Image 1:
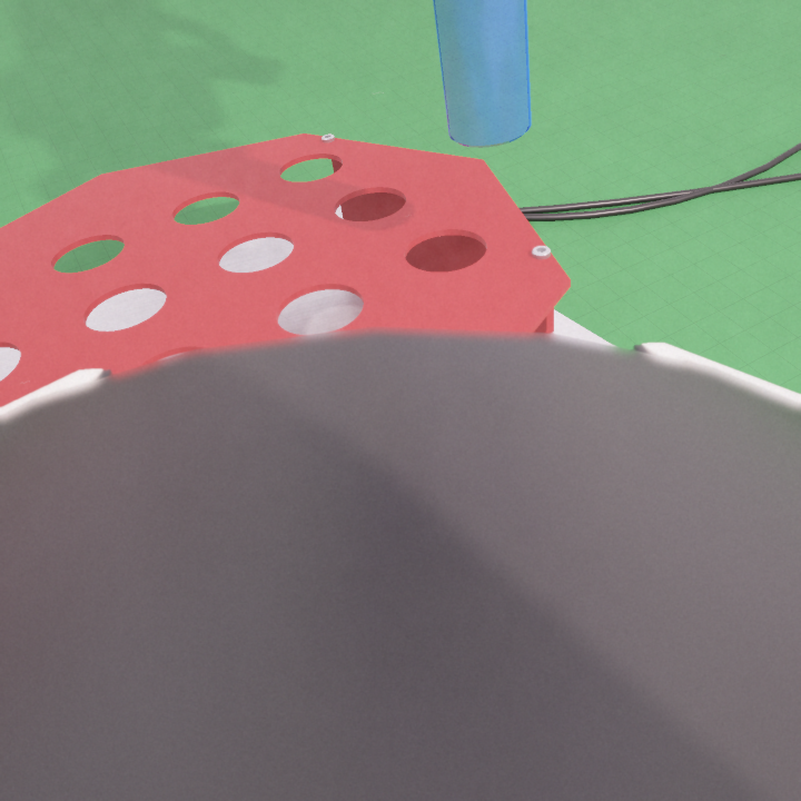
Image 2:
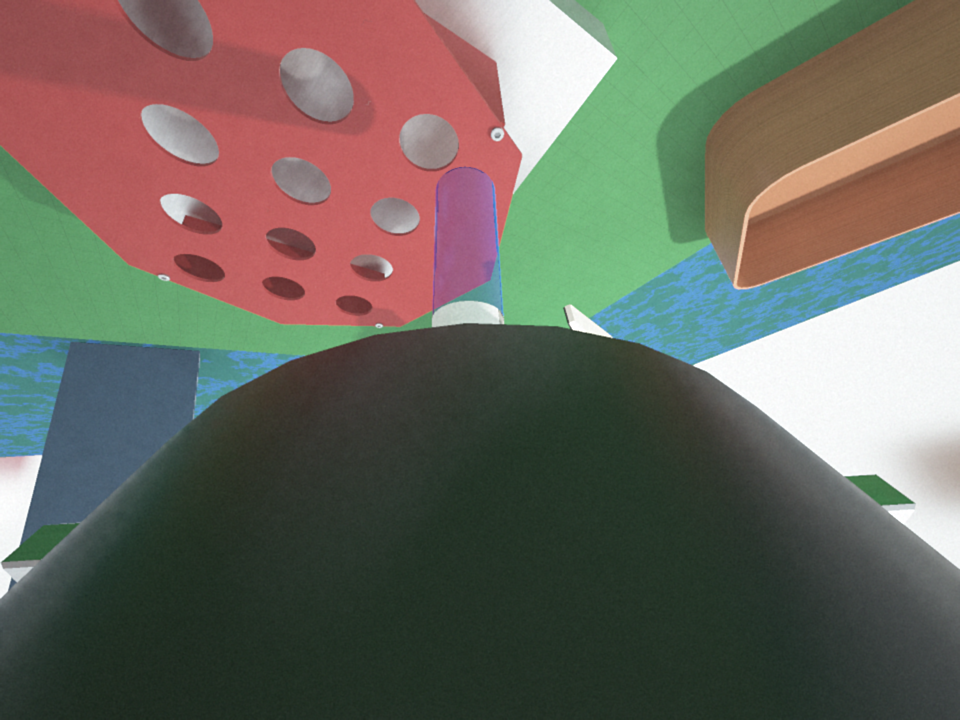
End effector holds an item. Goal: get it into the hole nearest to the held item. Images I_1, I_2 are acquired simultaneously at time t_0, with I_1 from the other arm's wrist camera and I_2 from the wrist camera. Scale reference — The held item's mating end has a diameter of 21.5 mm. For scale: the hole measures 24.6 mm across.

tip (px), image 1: [489, 131]
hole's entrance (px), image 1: [445, 249]
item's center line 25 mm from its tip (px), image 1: [481, 28]
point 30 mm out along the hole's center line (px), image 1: [436, 152]
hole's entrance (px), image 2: [429, 144]
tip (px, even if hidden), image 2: [465, 191]
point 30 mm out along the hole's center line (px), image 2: [429, 195]
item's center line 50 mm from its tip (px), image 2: [467, 308]
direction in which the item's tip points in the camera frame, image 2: [-0.03, -0.91, 0.41]
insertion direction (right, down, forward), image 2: [-0.06, -0.90, 0.44]
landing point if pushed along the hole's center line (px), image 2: [462, 132]
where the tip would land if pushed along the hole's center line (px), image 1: [494, 247]

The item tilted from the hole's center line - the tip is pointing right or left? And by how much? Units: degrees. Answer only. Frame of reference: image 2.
right, 1°

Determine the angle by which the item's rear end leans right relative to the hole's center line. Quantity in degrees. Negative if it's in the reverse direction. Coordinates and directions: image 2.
-1

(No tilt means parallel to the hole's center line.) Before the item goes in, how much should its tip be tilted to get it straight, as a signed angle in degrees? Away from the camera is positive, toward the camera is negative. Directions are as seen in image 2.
+2°

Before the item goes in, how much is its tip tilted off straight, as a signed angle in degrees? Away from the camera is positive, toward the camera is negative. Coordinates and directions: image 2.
-2°

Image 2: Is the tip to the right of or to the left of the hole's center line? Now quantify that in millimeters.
right, 13.5 mm

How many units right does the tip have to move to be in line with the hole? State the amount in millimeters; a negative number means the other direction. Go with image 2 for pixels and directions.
-13.5

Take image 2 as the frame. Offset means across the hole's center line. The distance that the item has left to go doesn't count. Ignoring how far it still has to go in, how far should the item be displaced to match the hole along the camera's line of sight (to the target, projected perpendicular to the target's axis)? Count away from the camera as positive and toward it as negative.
+5.6 mm

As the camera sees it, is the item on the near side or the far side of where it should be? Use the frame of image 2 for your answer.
the near side

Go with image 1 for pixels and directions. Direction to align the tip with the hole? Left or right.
left
